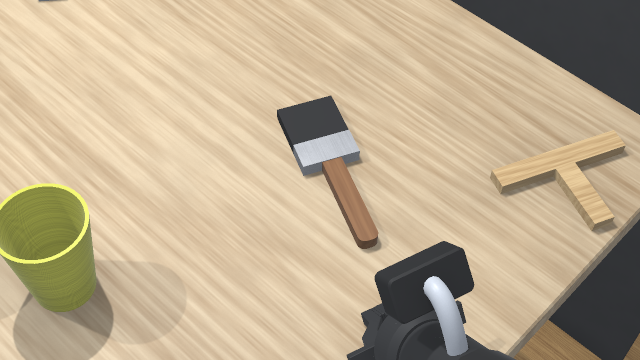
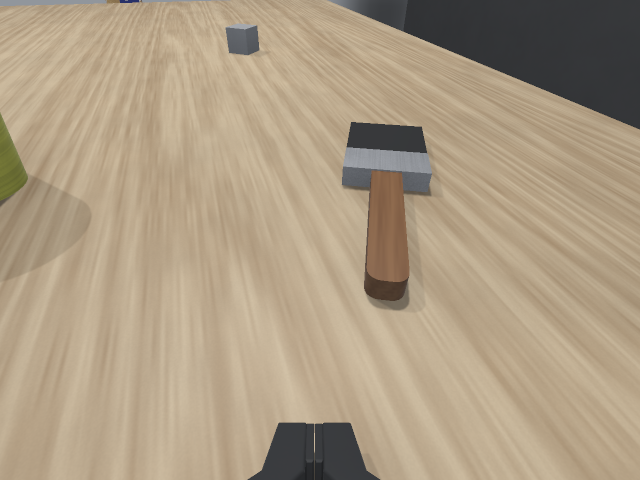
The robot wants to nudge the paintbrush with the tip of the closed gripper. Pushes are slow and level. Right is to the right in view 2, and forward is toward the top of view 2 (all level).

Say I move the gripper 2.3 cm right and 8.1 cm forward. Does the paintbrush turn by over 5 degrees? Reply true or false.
false

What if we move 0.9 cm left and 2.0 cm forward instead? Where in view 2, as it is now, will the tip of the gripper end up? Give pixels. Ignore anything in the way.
(288, 373)

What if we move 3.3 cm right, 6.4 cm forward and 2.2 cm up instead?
(400, 241)
